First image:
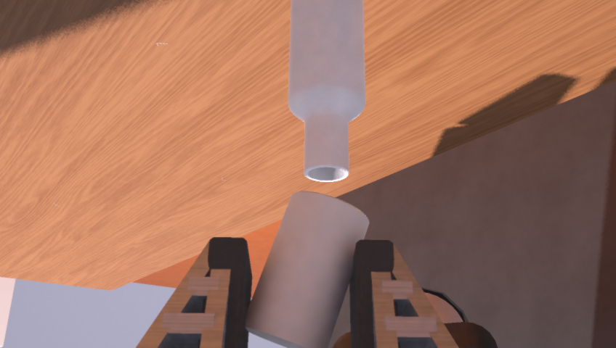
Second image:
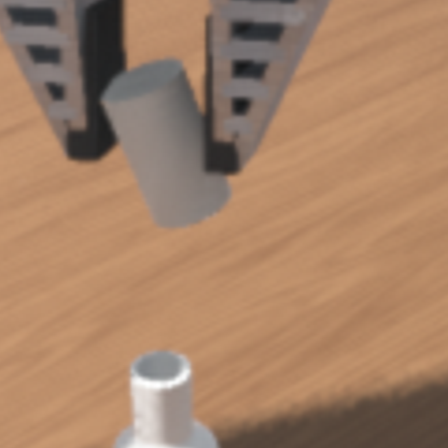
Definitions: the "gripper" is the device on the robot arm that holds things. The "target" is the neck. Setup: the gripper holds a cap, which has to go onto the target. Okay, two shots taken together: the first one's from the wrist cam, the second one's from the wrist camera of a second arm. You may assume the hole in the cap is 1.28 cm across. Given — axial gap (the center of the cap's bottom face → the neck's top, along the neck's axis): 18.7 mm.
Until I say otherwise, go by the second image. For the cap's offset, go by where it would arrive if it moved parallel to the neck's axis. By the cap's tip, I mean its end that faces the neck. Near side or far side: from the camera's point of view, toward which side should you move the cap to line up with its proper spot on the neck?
Near side
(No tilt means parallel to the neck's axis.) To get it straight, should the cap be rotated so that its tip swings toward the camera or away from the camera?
Away from the camera
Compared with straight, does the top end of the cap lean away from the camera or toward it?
away
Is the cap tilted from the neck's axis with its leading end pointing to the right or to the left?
Right
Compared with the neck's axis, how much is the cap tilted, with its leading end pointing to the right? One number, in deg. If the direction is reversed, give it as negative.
18
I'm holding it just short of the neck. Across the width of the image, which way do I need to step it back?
To the left.
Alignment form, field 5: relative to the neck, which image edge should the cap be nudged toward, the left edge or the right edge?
Left edge
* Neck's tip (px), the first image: (326, 174)
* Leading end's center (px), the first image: (330, 208)
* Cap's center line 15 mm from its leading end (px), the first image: (305, 278)
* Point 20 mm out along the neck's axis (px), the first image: (325, 250)
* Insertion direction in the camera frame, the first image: [0.01, -0.93, 0.36]
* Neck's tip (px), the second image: (160, 367)
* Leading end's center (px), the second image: (192, 206)
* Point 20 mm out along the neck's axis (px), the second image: (155, 278)
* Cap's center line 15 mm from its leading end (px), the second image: (165, 139)
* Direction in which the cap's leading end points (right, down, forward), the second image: [0.35, 0.79, 0.51]
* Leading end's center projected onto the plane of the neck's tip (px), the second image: (195, 286)
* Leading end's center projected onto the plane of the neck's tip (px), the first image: (330, 125)
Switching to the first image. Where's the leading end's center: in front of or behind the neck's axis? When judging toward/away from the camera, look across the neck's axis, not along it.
In front
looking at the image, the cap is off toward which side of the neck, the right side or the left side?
the right side
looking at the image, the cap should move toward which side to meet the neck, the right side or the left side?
the left side
